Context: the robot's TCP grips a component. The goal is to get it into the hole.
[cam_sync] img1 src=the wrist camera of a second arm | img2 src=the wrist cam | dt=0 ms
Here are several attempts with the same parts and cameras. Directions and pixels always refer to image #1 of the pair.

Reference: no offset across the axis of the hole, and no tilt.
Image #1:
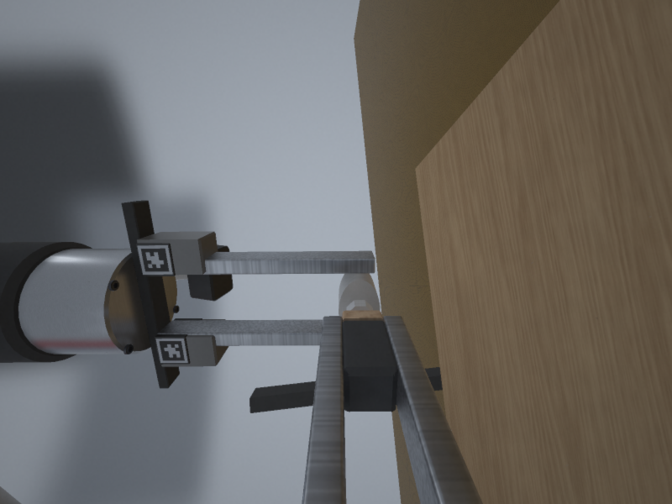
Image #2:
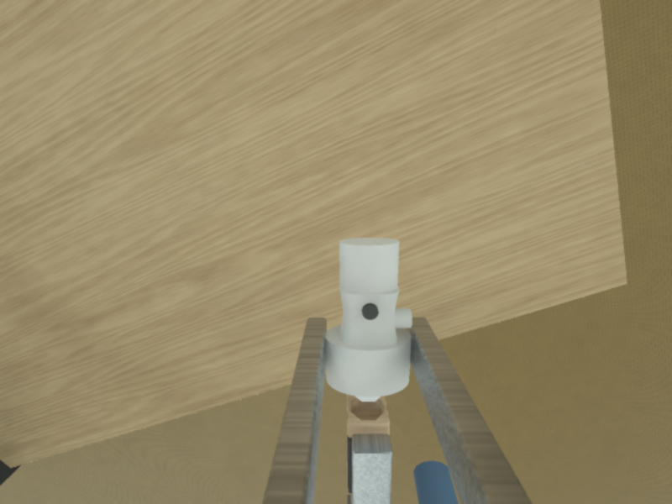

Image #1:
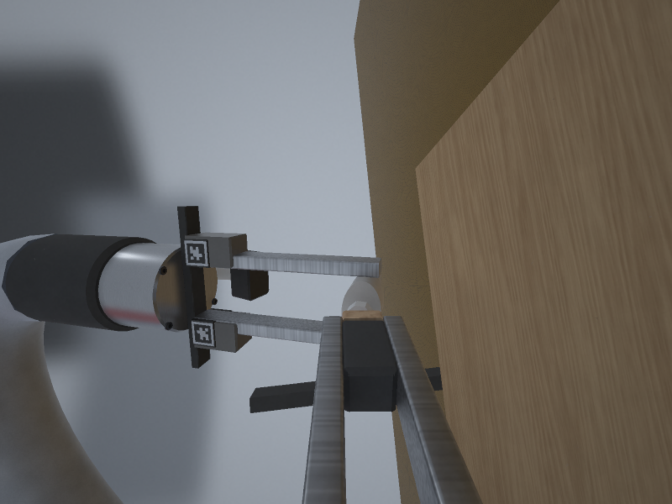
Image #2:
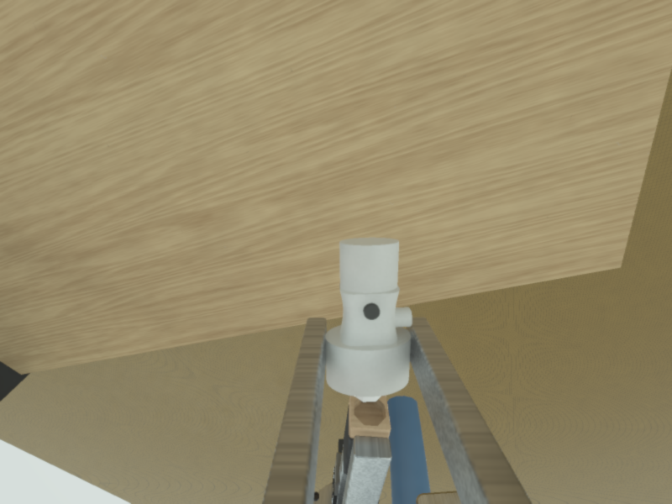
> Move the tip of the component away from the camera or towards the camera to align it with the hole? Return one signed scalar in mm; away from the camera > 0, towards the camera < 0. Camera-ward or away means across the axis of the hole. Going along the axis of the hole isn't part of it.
-2.6
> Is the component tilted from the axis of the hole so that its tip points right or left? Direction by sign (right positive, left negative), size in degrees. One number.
-12
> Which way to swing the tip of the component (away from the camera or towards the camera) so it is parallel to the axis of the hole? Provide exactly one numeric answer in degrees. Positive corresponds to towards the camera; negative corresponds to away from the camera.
-7
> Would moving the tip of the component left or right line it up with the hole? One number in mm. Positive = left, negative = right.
-0.6
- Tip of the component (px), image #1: [358, 317]
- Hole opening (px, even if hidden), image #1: [361, 327]
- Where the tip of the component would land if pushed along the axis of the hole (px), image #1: [360, 332]
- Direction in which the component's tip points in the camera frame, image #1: [-0.23, 0.16, -0.96]

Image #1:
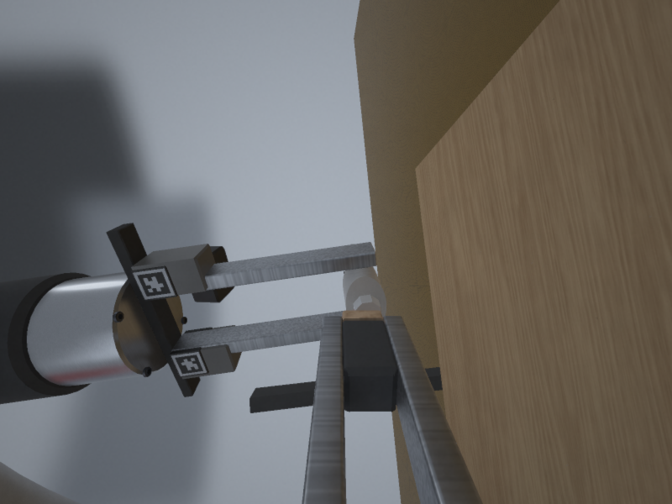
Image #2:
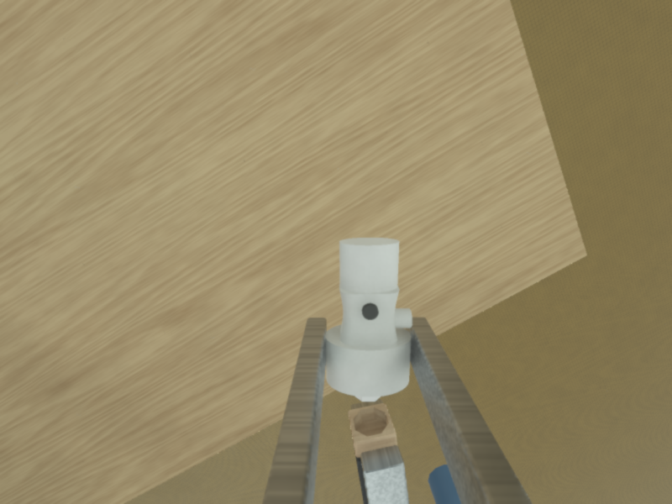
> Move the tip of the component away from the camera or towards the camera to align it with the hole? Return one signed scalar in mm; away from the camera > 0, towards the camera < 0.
0.2
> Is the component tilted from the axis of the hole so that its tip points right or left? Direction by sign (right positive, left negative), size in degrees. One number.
2
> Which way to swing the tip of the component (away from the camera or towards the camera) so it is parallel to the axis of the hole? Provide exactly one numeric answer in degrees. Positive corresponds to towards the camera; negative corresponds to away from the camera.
8
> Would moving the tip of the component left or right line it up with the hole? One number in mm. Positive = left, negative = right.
4.1
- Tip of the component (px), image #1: [368, 313]
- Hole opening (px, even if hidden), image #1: [361, 327]
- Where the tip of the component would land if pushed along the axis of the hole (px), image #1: [370, 325]
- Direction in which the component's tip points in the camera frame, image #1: [0.06, 0.38, -0.92]
